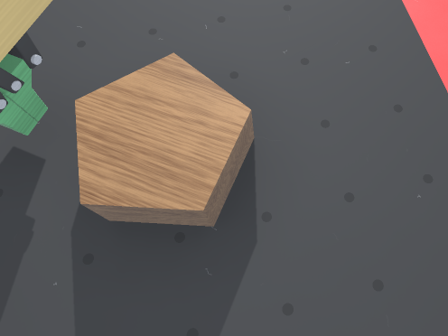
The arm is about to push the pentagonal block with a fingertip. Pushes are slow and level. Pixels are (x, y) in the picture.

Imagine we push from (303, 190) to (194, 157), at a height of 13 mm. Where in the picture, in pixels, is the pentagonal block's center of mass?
(166, 144)

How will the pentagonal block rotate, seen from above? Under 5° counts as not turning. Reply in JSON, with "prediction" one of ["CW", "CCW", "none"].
{"prediction": "none"}
